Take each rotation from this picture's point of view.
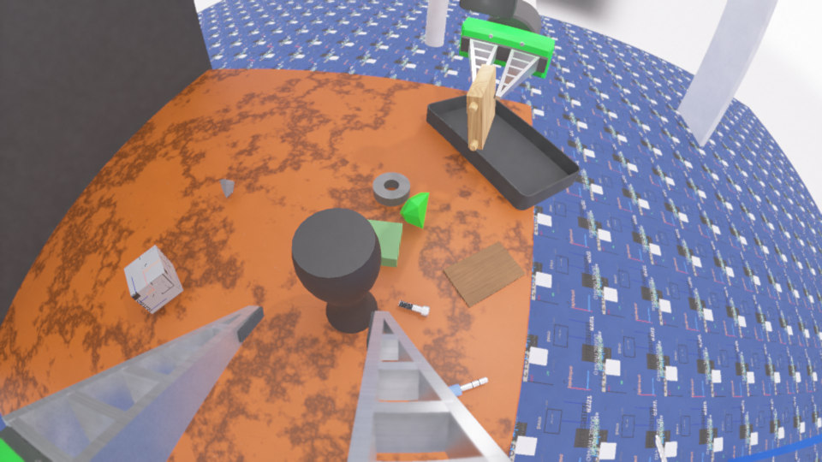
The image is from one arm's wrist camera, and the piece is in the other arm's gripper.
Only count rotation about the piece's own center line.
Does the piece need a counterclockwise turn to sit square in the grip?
No
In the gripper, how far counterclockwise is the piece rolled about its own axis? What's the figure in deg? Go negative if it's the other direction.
9
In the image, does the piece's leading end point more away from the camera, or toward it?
Toward
